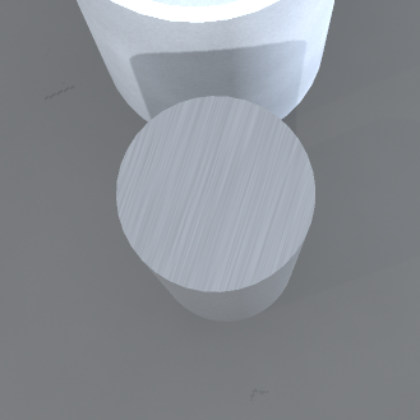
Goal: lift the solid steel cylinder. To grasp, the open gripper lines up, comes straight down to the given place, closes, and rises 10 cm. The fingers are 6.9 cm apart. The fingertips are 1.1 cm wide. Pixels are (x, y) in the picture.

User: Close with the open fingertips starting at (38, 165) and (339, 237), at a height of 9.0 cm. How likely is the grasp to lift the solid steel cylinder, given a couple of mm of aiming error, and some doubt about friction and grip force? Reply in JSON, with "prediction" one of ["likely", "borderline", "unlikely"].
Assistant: {"prediction": "borderline"}
